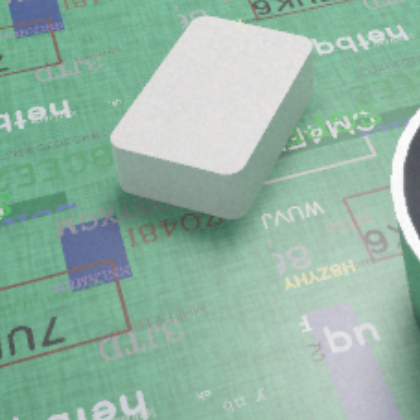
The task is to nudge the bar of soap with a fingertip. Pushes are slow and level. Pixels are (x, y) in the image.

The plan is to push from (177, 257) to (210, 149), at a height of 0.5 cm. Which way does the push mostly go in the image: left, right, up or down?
up

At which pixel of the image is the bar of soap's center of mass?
(218, 111)

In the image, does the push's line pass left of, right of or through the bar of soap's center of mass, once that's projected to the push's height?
Through it

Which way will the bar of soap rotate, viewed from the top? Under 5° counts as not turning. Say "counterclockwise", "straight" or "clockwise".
straight
